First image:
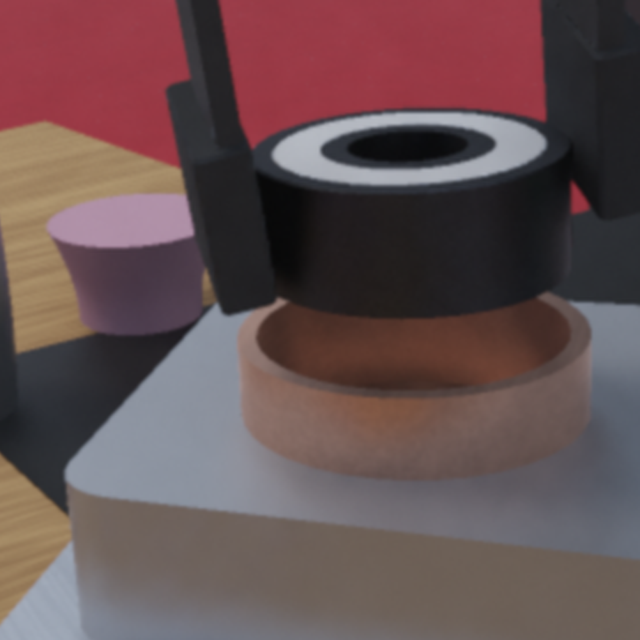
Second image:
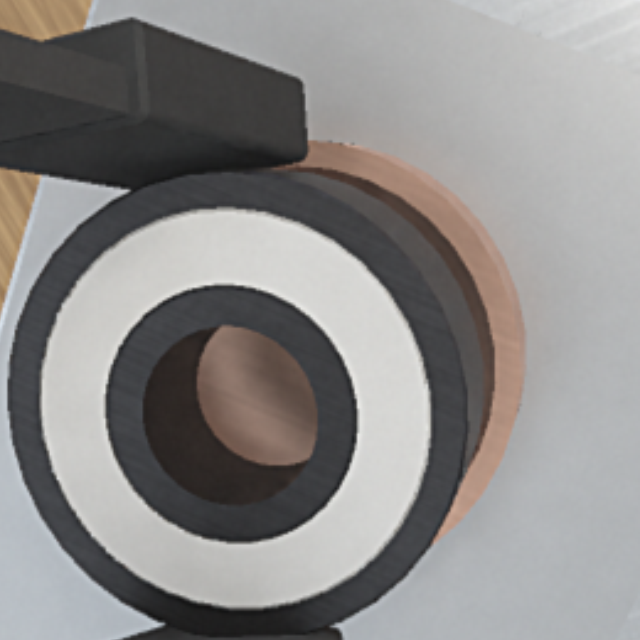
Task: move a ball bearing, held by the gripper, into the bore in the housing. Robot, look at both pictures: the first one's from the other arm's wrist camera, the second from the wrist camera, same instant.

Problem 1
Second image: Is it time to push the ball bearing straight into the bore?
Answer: Yes. It's lined up and straight, so slide it straight in.
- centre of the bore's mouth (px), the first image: (410, 330)
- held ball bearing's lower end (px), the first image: (409, 263)
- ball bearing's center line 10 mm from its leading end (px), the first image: (408, 194)
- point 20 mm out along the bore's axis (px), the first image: (407, 193)
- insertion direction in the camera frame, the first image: [0.10, 0.94, 0.33]
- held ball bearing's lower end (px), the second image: (273, 387)
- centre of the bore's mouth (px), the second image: (295, 372)
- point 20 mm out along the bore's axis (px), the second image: (249, 403)
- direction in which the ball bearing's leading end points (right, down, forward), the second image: [0.20, -0.27, 0.94]
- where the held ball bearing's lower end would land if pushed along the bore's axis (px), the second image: (294, 373)
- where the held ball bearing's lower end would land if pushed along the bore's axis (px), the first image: (410, 330)
